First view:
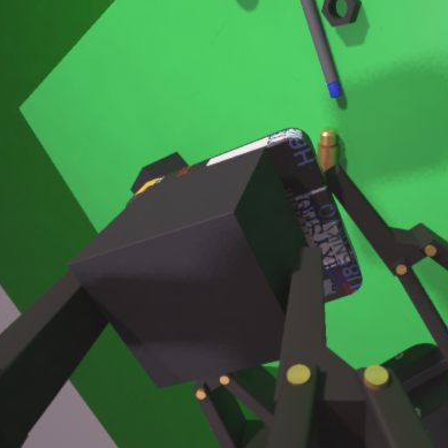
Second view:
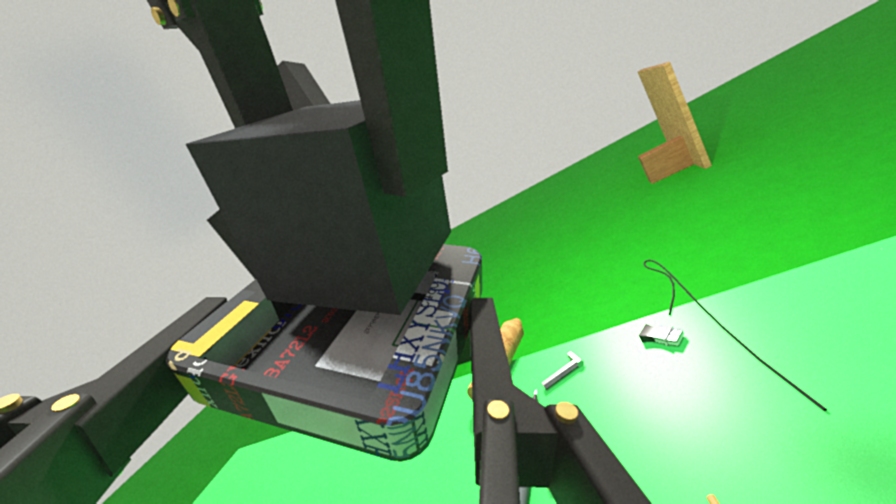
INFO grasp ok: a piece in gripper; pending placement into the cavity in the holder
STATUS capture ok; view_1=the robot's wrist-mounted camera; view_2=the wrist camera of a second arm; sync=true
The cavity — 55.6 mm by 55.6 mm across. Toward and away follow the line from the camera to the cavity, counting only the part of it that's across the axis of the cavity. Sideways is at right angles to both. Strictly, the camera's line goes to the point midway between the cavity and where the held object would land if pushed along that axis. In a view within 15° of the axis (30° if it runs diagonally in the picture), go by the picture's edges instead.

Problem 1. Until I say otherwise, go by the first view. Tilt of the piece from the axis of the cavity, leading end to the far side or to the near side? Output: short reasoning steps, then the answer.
Leading end at (233, 221)
50 mm back along its center line: (195, 302)
If it were straight, that would be at (208, 298)
The difference has a component of 7.1 px to the far side
At about 2.72 px/mm, that's 7.1 / 2.72 = 2.6 mm
Its rear end leans asin(2.6 / 50) = 3° that way, so its leading end points to the near side
Final answer: near side
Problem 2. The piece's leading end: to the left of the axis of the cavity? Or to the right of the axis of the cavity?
left
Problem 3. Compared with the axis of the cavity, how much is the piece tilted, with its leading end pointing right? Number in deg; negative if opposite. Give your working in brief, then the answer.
Leading end at (233, 221)
50 mm back along its center line: (195, 302)
If it were straight, that would be at (208, 298)
The difference has a component of 11.8 px left
At about 3.43 px/mm, that's 11.8 / 3.43 = 3.4 mm
Its rear end leans asin(3.4 / 50) = 4° that way, so its leading end points right
Final answer: +4
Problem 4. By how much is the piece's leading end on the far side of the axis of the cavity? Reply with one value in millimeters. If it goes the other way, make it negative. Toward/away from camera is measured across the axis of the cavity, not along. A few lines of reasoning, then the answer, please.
The first view: leading end at (233, 221), cavity at (255, 264)
The second view: leading end at (367, 263), cavity at (333, 309)
Let g be the gap along the axis, d the offset away from the first view's camera, and s the offset to the right in the first view
s ≈ -13.5 mm
In the first view it looks -15.6 mm out along the axis: 0.55 g + 0.83 d + 0.06 s = -15.6
In the second view it looks 12.2 mm out along the axis: 0.79 g - 0.11 d - 0.6 s = 12.2
Solving: g = 2.5 mm, d = -19.5 mm
Final answer: -19.5
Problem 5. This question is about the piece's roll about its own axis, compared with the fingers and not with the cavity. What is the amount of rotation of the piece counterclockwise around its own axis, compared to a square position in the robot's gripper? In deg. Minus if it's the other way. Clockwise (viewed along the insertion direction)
+18
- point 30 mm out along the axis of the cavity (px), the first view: (248, 308)
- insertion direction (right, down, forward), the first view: [-0.03, -0.40, 0.92]
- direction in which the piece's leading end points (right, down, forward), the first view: [0.05, -0.43, 0.90]
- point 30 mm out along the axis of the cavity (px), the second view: (308, 229)
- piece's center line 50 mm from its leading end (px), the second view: (325, 128)
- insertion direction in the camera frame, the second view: [0.06, 0.84, 0.53]
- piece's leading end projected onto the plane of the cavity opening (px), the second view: (369, 268)
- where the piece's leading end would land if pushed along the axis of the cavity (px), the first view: (234, 219)
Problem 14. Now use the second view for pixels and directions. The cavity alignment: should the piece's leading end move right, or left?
left
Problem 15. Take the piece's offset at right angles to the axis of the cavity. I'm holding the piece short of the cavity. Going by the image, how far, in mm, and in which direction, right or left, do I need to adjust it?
15.2 mm, left
